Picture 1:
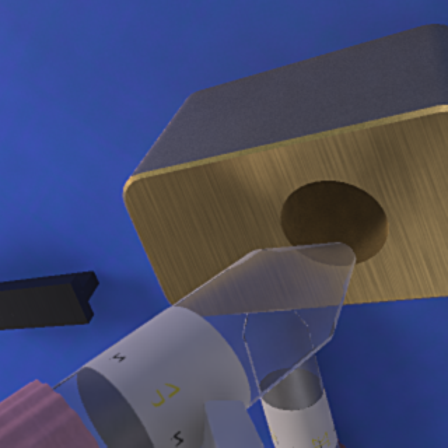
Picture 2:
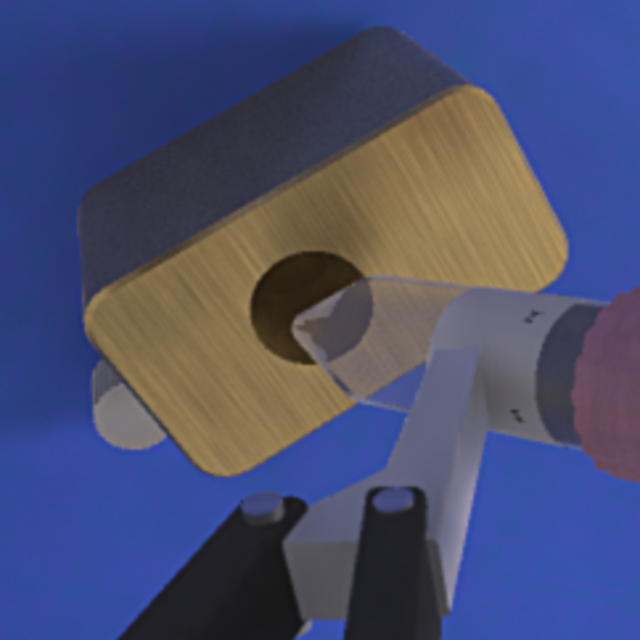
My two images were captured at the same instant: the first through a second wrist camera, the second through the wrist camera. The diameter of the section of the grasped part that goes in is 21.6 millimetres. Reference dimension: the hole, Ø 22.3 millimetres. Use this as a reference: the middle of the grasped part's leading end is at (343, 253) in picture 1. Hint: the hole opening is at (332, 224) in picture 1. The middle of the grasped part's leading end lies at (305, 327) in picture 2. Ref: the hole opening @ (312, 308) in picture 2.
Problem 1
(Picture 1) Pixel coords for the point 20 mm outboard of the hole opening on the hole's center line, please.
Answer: (325, 272)
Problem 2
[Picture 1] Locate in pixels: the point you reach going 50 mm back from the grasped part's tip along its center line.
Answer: (177, 378)
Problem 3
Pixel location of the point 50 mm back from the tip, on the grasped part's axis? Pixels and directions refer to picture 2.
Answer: (511, 362)
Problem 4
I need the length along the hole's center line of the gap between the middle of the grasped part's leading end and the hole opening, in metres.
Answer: 0.0103 m
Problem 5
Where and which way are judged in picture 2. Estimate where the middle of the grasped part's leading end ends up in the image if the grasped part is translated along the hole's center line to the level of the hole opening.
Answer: (295, 307)
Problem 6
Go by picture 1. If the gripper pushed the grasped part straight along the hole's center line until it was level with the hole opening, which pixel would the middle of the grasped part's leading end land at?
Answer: (346, 229)
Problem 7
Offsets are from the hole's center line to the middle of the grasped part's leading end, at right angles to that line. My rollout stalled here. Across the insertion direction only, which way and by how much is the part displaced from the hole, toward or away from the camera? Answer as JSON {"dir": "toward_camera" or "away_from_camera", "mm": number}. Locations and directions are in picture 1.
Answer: {"dir": "away_from_camera", "mm": 0.9}
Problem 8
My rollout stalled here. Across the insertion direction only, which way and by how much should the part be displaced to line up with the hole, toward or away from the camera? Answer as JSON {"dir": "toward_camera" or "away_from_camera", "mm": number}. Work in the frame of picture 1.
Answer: {"dir": "toward_camera", "mm": 0.9}
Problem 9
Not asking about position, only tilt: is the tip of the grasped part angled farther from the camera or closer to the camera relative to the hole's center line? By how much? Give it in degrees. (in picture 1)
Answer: Closer, 8 degrees
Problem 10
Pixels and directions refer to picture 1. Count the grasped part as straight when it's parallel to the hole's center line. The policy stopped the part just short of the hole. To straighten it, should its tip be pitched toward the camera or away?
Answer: Its tip should be pitched away from the camera.
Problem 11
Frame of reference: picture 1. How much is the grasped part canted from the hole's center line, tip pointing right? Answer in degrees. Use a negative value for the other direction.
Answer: 30
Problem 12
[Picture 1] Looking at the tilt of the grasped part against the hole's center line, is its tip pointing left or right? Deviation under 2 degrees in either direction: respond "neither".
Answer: Right
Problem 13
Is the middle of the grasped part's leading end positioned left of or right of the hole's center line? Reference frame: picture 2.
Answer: Left
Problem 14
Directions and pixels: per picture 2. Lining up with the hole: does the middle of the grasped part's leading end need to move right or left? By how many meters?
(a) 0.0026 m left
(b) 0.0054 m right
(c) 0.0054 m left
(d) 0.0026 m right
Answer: d
